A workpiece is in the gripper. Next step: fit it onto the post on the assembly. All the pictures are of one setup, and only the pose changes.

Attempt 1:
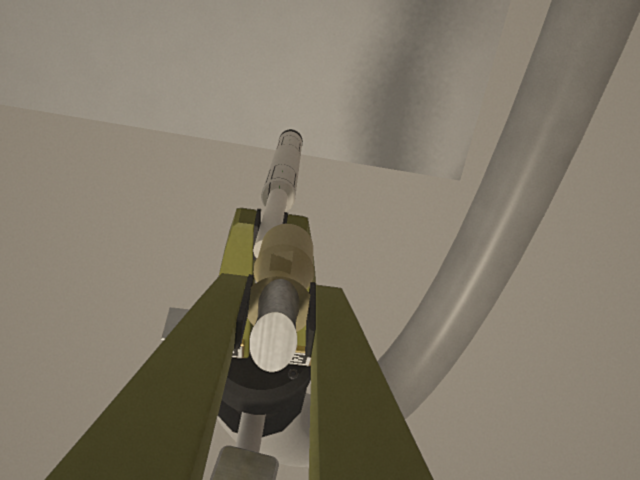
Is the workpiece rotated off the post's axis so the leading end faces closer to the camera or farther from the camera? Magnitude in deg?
0.2 degrees closer
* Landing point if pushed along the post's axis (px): (287, 246)
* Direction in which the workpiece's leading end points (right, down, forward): [0.00, -0.40, 0.92]

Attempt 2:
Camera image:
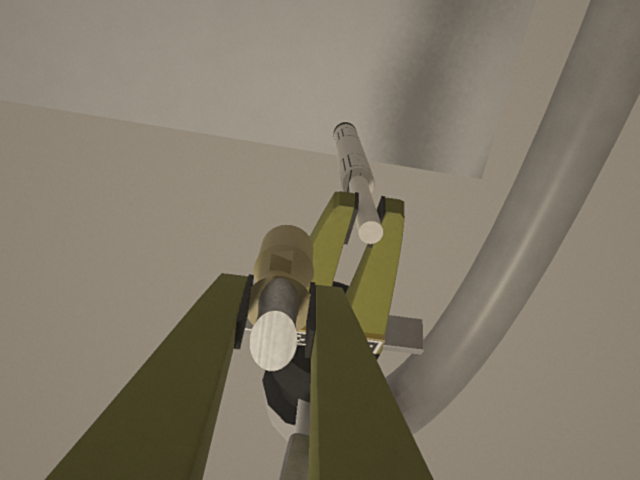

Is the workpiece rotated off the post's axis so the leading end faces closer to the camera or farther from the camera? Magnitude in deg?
0.3 degrees farther
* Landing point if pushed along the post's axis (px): (288, 242)
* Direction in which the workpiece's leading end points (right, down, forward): [0.00, -0.39, 0.92]

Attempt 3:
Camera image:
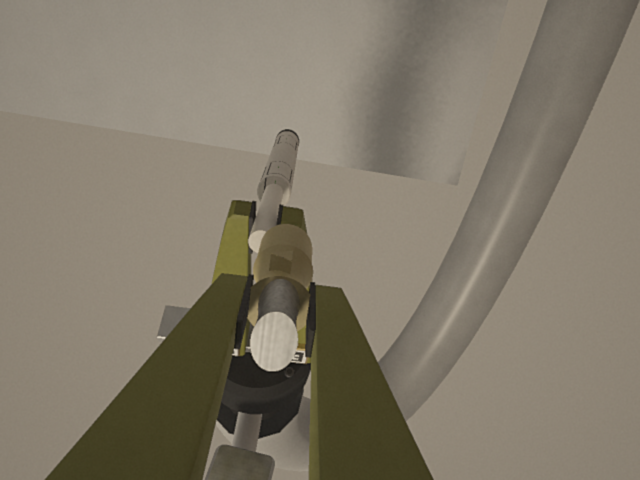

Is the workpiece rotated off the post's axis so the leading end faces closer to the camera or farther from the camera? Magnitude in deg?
0.9 degrees closer
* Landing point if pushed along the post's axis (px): (286, 246)
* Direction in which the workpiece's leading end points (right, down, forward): [-0.01, -0.40, 0.92]

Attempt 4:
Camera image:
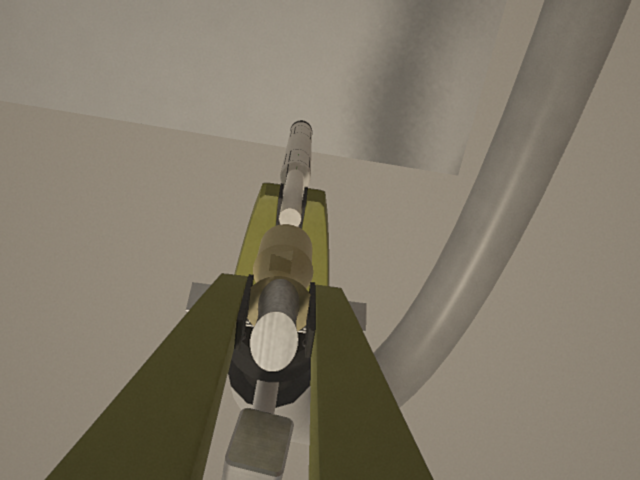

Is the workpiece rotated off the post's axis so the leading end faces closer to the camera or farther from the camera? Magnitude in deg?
0.0 degrees
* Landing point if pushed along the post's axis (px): (290, 218)
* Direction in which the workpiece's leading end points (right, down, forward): [-0.01, -0.40, 0.92]

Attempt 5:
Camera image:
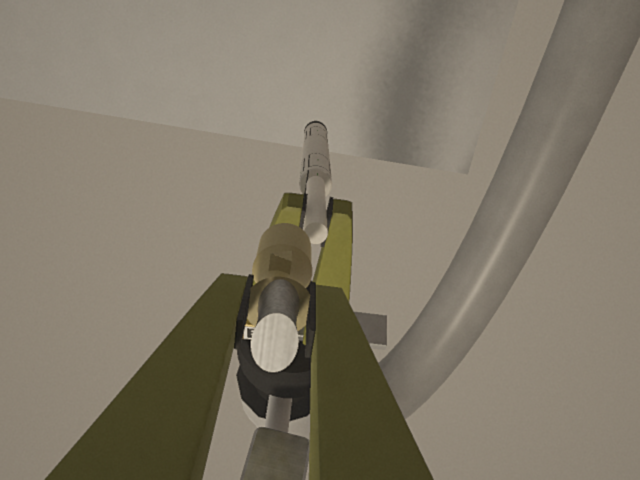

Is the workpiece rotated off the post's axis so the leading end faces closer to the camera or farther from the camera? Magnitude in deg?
0.2 degrees closer
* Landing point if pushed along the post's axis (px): (286, 235)
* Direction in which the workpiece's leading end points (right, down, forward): [-0.02, -0.41, 0.91]

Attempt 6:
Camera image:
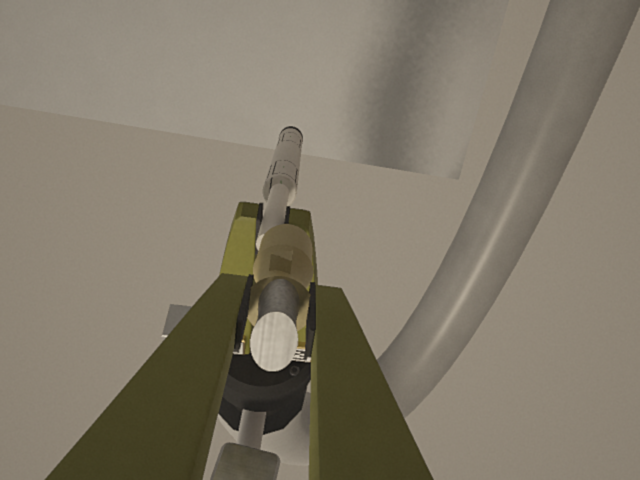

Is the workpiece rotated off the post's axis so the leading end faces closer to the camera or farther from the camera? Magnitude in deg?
0.0 degrees
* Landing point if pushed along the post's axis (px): (286, 246)
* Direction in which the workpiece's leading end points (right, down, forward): [-0.01, -0.40, 0.92]

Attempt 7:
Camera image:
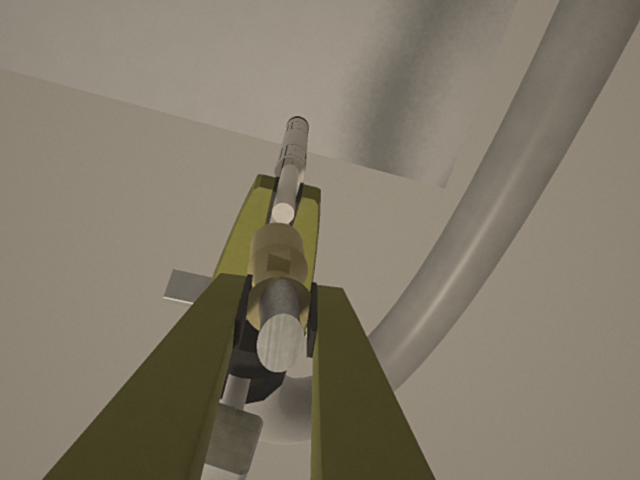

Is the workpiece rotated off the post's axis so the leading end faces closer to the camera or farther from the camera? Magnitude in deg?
0.4 degrees closer
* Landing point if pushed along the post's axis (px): (281, 220)
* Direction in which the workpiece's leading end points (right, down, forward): [-0.09, -0.41, 0.90]
